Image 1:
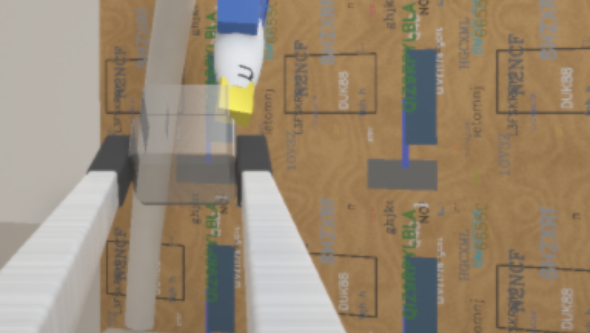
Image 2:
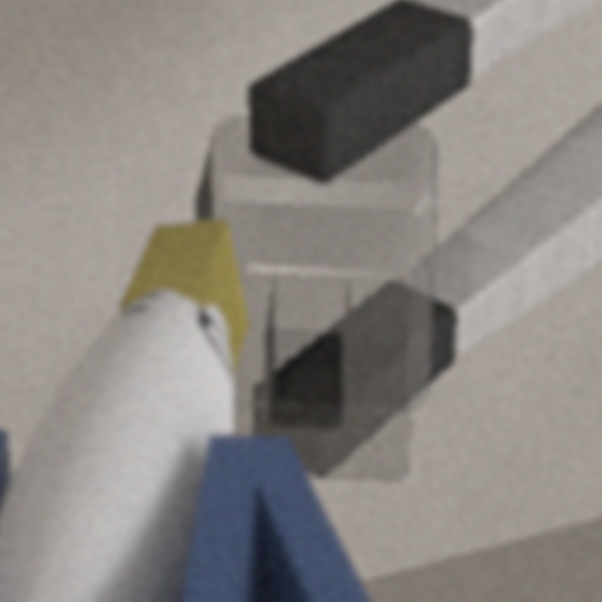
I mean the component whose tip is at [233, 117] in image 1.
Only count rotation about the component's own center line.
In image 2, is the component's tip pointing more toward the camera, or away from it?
away

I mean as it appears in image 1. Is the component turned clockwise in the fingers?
yes

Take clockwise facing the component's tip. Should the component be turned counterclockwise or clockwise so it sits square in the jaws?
counterclockwise
